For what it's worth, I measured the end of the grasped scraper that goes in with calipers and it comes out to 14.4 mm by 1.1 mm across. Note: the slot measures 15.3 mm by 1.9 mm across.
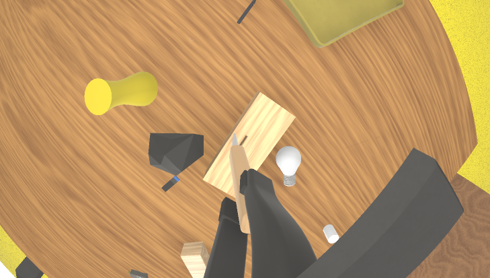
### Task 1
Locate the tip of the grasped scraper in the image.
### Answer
(233, 137)

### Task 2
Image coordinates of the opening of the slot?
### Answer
(242, 142)

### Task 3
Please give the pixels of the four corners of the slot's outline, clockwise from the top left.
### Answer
(245, 135), (247, 136), (239, 149), (237, 148)

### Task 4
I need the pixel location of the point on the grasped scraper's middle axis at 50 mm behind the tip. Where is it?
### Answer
(238, 161)

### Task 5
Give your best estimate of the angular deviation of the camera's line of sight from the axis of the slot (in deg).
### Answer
17°

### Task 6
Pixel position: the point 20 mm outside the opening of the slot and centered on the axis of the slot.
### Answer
(242, 149)

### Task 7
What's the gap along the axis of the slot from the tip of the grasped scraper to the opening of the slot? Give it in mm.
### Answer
Can't tell exactly from this far: about 0 to 14 mm. A closer look would help.

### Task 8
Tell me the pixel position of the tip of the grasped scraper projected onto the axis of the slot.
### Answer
(242, 142)

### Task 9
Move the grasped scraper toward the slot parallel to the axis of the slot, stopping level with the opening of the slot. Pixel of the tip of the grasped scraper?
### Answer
(233, 137)

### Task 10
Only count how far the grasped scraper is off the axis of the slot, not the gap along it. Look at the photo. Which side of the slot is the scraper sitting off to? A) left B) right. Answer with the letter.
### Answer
A

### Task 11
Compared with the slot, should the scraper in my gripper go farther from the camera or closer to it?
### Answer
It should go farther from the camera.

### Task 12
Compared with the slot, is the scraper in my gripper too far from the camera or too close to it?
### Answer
It's too close to the camera.

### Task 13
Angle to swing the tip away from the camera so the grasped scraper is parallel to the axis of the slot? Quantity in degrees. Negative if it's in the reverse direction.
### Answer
6

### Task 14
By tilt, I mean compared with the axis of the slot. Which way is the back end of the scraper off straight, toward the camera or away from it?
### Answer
Away from the camera, by 6°.

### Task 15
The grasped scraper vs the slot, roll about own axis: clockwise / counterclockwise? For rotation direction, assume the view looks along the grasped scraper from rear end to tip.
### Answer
Counterclockwise

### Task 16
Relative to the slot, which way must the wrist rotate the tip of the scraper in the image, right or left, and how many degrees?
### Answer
Right, 7 degrees

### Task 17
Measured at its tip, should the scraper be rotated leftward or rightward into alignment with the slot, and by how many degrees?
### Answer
Rightward, 7°

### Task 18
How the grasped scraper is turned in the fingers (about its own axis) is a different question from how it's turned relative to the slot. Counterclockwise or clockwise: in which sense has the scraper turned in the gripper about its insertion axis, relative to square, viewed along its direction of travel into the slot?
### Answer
Counterclockwise
